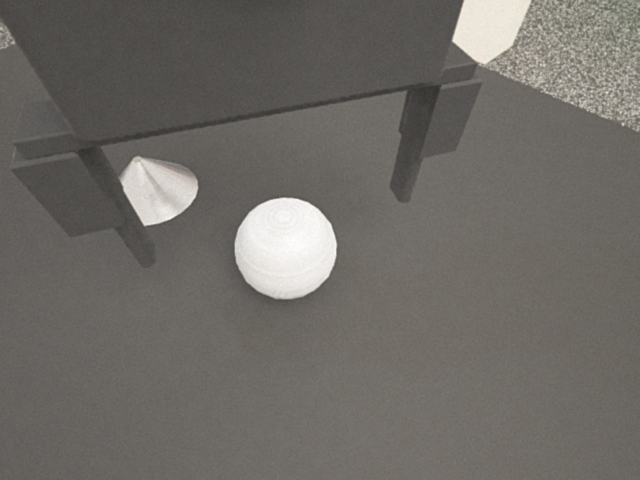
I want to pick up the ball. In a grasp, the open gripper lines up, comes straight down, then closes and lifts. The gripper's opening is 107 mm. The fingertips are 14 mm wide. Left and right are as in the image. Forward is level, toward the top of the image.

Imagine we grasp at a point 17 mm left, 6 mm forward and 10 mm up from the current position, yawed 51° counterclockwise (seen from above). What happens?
The fingers miss it, and close on air.
